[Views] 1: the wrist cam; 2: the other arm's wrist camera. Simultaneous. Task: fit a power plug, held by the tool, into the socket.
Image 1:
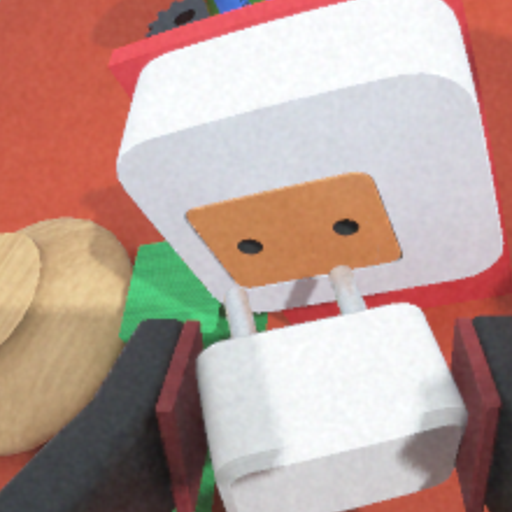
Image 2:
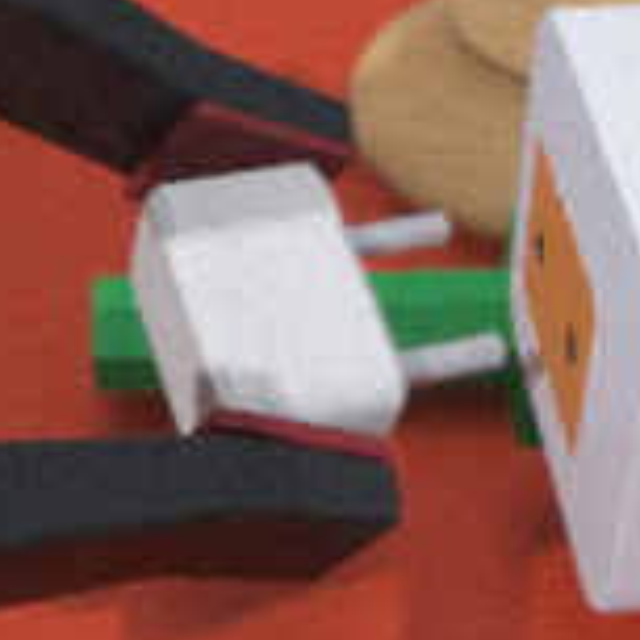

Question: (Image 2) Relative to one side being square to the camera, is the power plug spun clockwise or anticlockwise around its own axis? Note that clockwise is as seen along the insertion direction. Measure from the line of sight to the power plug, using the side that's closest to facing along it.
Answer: anticlockwise
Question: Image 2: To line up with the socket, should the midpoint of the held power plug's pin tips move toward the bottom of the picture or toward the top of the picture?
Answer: down
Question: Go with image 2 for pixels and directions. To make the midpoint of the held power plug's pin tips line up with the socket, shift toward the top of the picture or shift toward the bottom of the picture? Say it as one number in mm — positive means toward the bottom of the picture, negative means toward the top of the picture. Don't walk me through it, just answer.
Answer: +2
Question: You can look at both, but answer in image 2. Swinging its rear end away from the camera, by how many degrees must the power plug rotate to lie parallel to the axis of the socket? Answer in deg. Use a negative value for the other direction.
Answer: +16
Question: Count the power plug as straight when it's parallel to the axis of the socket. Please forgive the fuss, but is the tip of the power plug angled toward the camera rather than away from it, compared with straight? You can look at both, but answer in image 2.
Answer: No
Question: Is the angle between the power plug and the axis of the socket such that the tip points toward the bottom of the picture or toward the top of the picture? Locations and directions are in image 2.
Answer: up
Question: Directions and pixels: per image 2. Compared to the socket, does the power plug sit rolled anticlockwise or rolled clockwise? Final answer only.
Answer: clockwise
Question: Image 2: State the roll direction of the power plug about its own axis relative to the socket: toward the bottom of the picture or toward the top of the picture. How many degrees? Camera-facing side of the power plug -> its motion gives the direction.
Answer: down, 17°
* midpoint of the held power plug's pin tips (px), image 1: [287, 283]
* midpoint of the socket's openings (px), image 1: [297, 237]
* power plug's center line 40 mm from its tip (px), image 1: [348, 479]
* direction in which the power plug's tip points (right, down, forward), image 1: [-0.25, -0.71, 0.65]
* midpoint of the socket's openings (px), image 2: [554, 295]
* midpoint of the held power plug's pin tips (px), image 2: [471, 286]
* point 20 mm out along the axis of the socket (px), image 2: [402, 305]
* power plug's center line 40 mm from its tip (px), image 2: [177, 344]
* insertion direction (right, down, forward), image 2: [1.00, -0.06, 0.07]
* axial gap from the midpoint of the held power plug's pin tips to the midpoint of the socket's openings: 11 mm
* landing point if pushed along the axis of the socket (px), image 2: [554, 281]
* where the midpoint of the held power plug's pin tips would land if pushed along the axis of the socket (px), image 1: [288, 234]
